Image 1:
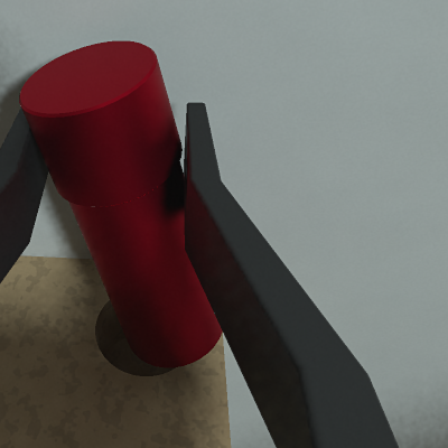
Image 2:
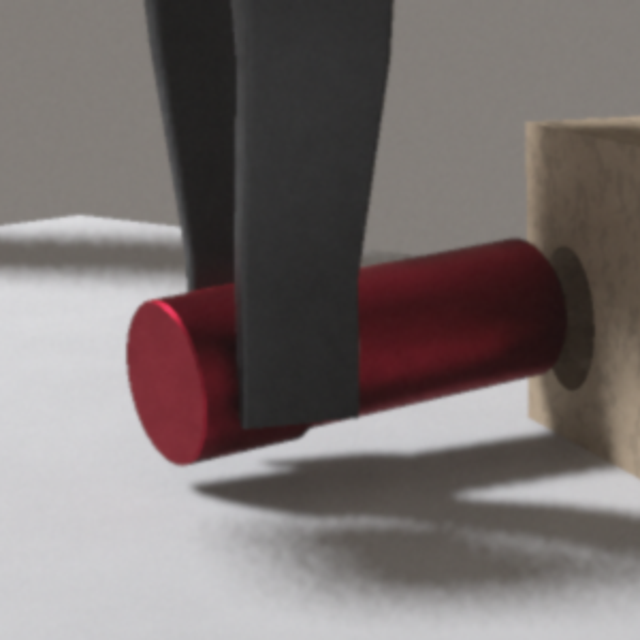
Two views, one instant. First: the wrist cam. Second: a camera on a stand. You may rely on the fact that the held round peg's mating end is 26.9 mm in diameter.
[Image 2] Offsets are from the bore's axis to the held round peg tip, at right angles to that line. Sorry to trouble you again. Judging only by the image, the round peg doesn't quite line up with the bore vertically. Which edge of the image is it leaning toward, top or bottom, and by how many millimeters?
Top, 2.9 mm
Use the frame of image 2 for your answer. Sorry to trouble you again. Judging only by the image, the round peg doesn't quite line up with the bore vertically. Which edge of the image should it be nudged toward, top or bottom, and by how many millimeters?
Bottom, 2.9 mm
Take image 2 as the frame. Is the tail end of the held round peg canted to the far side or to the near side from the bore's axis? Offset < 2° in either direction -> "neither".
Near side
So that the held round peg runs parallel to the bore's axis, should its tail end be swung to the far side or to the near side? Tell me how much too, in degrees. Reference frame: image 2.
Far side, 14°
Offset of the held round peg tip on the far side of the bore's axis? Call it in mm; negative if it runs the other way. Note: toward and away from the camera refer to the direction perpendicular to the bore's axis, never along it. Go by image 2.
+7.9
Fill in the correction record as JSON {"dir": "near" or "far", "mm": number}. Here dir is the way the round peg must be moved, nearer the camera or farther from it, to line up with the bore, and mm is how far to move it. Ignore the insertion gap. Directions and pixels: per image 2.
{"dir": "near", "mm": 7.9}
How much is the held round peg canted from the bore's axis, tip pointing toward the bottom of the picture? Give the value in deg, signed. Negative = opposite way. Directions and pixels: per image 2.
-6
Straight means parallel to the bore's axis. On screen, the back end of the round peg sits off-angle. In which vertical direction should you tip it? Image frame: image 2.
Up
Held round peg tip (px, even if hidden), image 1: (175, 325)
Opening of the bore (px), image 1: (144, 329)
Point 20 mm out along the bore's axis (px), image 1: (144, 282)
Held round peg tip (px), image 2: (529, 306)
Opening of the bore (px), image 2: (567, 318)
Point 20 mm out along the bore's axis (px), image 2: (467, 326)
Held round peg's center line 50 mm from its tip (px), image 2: (306, 353)
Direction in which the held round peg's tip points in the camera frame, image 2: [0.83, -0.22, 0.51]
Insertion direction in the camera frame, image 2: [0.95, -0.10, 0.30]
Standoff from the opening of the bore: 4.4 mm
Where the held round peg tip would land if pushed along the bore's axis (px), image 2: (551, 304)
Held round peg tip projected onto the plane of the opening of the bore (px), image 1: (175, 335)
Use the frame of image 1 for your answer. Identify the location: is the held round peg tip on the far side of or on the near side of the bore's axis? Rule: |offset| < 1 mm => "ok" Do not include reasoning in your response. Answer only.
Near side
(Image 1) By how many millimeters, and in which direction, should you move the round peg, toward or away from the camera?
1.5 mm away from the camera
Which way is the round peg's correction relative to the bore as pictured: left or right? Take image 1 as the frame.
Left
